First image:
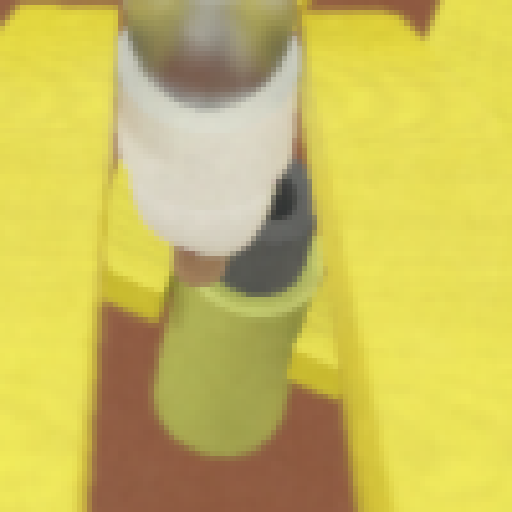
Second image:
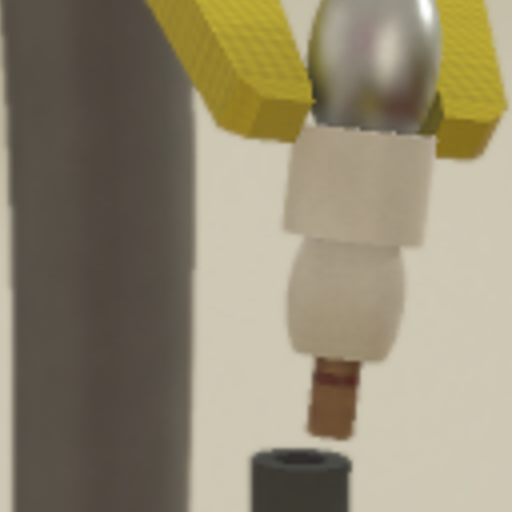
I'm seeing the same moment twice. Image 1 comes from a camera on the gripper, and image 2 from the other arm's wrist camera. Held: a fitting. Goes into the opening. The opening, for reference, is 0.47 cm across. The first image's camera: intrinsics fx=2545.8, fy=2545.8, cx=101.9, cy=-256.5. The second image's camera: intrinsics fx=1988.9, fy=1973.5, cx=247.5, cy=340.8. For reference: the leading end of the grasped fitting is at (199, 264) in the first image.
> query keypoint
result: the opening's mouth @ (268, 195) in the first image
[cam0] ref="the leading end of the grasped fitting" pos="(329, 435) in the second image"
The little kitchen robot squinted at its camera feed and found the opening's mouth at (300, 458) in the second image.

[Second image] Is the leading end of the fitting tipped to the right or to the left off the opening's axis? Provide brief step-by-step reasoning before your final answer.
Leading end at (329, 435)
30 mm back along its center line: (368, 102)
If it were straight, that would be at (340, 101)
The difference has a component of 28.5 px to the right
At about 11.44 px/mm, that's 28.5 / 11.44 = 2.5 mm
Its tail end leans asin(2.5 / 30) = 5° that way, so its leading end points to the left
=> left
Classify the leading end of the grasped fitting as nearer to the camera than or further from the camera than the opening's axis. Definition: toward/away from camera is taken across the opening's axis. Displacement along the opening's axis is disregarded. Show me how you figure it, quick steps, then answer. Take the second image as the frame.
The second image: leading end at (329, 435), opening at (300, 458)
The first image: leading end at (199, 264), opening at (268, 195)
Let g be the gap along the axis, d the offset away from the second image's camera, and s the offset to the right in the second image
s ≈ 2.4 mm
In the second image it looks 2.2 mm out along the axis: 0.98 g + 0.22 d = 2.2
In the first image it looks -6.5 mm out along the axis: 0.55 g - 0.82 d + 0.15 s = -6.5
Solving: g = 0.3 mm, d = 8.6 mm
=> further
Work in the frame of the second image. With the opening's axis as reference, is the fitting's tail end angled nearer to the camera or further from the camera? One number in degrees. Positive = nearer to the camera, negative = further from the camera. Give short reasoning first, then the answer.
If it were straight, the fitting would be seen about 78° from end-on
It's seen about 80° from end-on
Its tail end leans 80 - 78 = 2° further from the camera, so its leading end points nearer to the camera
=> -2
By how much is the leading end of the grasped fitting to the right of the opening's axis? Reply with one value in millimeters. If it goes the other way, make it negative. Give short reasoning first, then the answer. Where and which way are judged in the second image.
Leading end at (329, 435), opening at (300, 458)
Gap along the axis ≈ 0.3 mm
Pushed straight in, it lands at (329, 439)
Its miss has a component of 27.5 px to the right
Scale that way ≈ 11.43 px/mm
Offset = 27.5 / 11.43 = 2.4 mm
=> 2.4
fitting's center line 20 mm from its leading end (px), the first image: (205, 118)
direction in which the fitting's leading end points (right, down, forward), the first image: [0.00, 0.67, 0.74]
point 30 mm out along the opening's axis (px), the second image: (311, 108)
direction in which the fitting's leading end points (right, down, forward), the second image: [-0.11, 0.99, 0.12]
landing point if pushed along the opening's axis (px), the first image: (198, 267)
